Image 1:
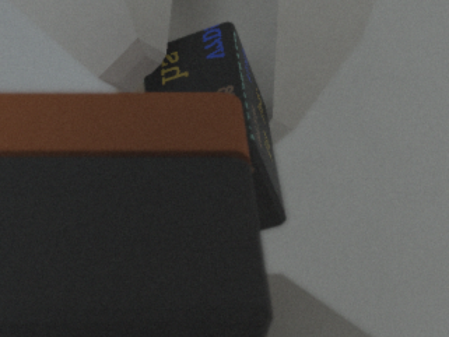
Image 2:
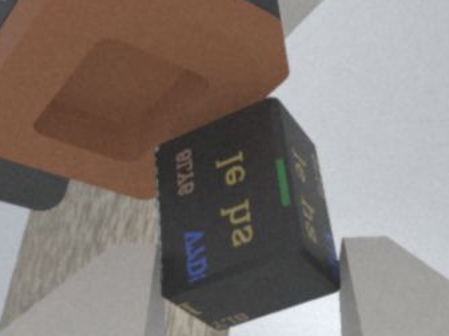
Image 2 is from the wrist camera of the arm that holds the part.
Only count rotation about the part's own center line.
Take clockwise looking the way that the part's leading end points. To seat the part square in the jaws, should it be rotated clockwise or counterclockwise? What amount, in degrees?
Clockwise, 27°

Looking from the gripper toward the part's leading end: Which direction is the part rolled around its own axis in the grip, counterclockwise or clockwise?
Counterclockwise

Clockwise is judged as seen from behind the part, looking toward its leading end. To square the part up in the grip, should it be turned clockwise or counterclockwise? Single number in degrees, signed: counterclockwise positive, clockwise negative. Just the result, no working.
-27

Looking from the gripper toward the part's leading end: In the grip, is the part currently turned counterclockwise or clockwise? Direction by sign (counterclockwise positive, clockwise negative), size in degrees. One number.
27
